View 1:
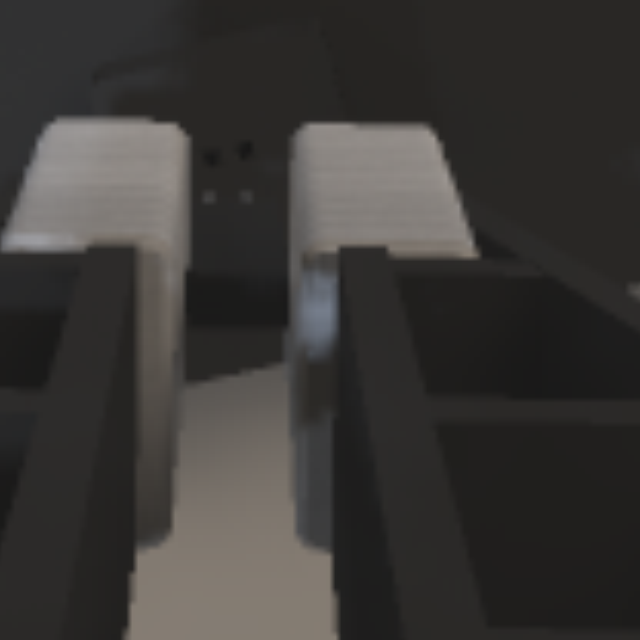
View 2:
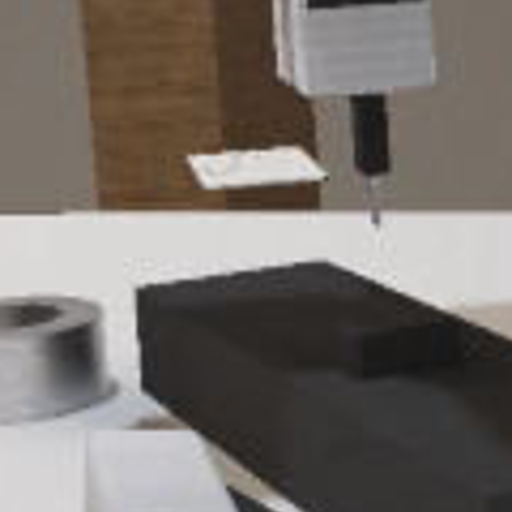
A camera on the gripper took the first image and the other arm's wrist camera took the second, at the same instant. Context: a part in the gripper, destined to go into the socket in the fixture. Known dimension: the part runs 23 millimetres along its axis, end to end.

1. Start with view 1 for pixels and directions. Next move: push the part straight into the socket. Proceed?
No. Turn the part 14° anticlockwise, as seen from its tail end. Then slide it straight in.
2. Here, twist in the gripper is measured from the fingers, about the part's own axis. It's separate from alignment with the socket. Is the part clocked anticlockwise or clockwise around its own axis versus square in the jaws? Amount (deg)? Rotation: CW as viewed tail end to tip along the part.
Can't tell exactly from this view: somewhere between 17° clockwise and 17° anticlockwise. A closer look or another angle would help.
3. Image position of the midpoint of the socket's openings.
[228, 155]
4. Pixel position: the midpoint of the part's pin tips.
[228, 198]
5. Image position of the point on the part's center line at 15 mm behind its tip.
[234, 262]
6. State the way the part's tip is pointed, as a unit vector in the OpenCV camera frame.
[0.00, -0.20, 0.98]
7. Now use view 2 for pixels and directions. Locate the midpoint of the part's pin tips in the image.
[376, 225]
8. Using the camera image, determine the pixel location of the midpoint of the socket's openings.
[380, 313]
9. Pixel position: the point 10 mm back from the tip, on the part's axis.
[371, 147]
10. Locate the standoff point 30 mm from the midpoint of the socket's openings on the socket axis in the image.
[367, 83]
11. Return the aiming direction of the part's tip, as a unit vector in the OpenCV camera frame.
[0.10, 0.97, 0.22]
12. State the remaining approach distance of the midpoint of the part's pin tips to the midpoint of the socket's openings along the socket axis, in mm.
11.6 mm
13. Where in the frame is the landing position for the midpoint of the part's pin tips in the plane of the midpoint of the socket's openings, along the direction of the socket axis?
[380, 313]
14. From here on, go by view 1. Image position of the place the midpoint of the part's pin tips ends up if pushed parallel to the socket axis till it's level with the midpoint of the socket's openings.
[227, 156]
